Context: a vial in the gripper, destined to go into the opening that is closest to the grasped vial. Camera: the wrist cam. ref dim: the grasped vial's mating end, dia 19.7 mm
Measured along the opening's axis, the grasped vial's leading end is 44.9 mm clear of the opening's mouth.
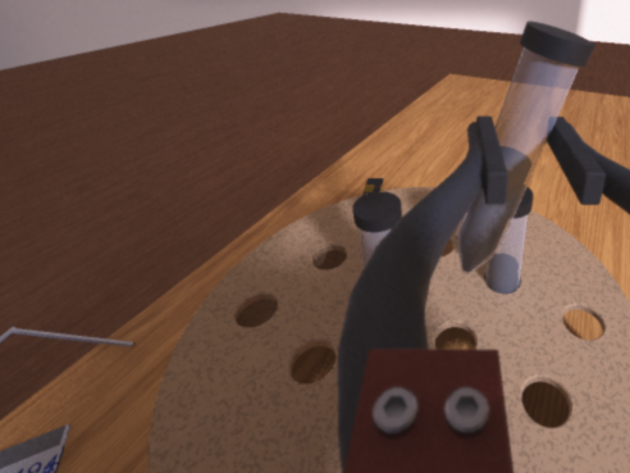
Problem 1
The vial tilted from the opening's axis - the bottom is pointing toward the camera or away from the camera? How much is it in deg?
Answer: toward, 1 degree
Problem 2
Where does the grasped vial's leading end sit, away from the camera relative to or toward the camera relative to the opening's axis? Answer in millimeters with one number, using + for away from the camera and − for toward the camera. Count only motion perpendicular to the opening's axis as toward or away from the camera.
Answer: 2.3
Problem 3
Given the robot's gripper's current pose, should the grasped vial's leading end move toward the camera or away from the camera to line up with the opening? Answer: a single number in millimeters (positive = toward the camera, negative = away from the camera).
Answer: 2.3
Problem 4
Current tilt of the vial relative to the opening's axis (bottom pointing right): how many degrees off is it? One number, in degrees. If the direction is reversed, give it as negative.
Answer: -15
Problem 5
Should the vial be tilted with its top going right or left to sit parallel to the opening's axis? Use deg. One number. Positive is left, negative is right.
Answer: 15
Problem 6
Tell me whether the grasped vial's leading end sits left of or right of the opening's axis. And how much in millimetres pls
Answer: right, 4.3 mm
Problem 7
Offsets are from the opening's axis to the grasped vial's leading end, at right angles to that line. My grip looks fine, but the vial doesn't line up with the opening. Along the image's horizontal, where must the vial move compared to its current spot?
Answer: To the left of it.
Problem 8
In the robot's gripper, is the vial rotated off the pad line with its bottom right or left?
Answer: left
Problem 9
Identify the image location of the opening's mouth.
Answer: (455, 339)
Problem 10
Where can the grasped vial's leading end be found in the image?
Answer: (466, 269)
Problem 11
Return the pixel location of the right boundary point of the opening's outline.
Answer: (476, 340)
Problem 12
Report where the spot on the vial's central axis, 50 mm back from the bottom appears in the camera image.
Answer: (502, 179)
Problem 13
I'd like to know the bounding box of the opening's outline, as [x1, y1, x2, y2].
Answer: [434, 321, 476, 359]
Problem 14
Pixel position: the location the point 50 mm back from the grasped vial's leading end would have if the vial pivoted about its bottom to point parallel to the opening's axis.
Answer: (469, 175)
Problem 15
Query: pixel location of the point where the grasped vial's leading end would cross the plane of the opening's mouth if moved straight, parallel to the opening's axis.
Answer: (464, 335)
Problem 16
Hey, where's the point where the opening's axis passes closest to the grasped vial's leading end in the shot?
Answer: (456, 273)
